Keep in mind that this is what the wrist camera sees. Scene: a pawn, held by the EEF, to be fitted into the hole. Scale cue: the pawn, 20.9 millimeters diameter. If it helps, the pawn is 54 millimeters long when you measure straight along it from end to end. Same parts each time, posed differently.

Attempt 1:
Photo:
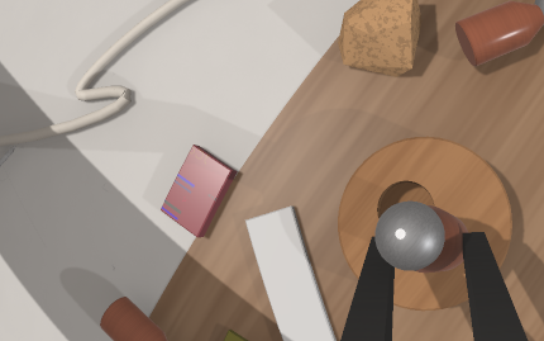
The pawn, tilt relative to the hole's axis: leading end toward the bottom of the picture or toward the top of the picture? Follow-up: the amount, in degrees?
6° down

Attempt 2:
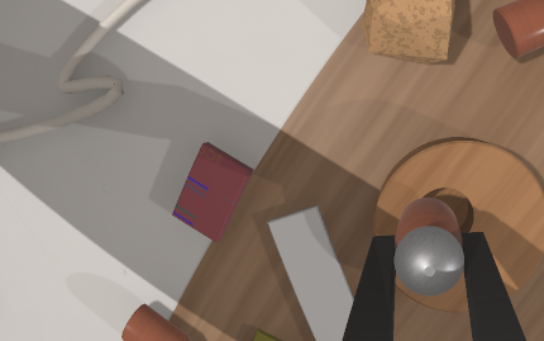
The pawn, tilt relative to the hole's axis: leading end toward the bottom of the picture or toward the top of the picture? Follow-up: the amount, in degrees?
2° down

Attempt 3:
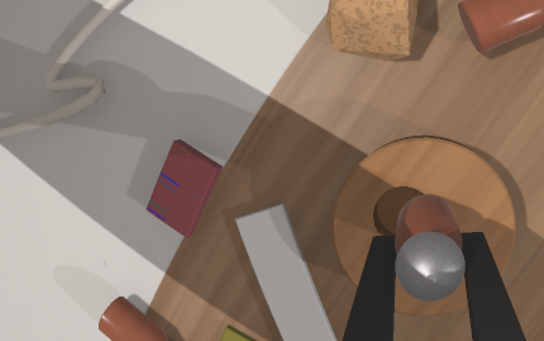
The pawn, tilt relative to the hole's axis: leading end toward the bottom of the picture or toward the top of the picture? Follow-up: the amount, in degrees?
2° up

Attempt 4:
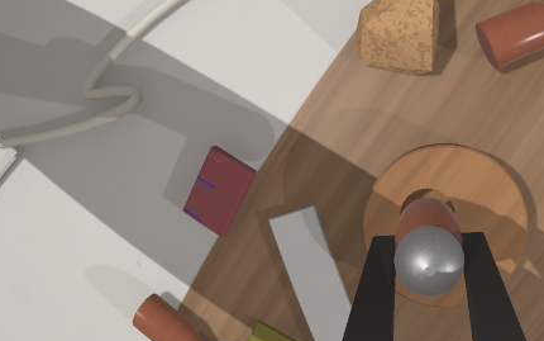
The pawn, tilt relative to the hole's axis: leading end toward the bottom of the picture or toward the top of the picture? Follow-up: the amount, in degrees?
0°

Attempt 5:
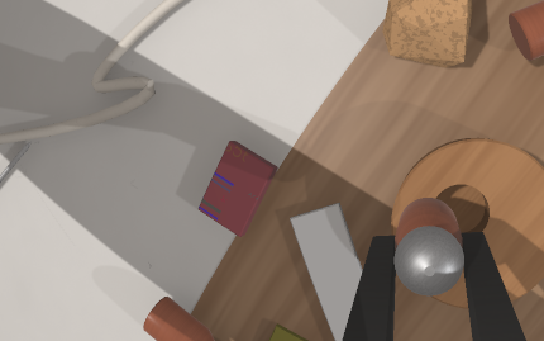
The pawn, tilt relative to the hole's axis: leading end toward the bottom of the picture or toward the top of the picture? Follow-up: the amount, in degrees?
1° up

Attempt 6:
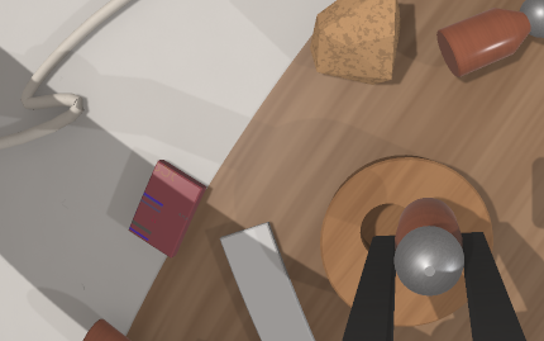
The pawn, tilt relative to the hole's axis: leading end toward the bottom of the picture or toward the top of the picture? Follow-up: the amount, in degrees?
1° up

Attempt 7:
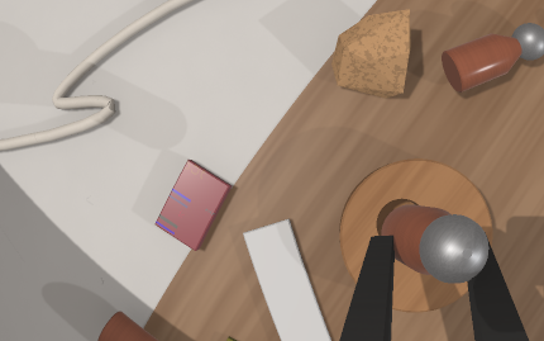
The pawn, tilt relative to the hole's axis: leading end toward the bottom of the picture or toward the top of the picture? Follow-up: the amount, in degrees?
1° down

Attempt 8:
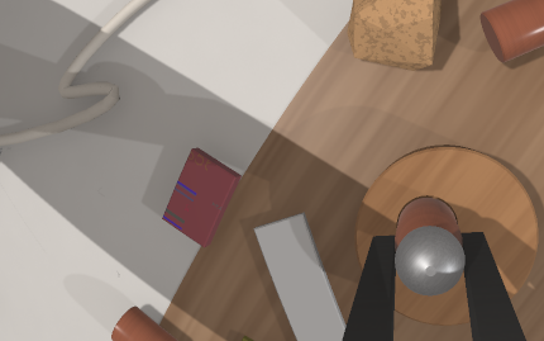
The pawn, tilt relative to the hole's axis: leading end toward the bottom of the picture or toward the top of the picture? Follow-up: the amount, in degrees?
0°
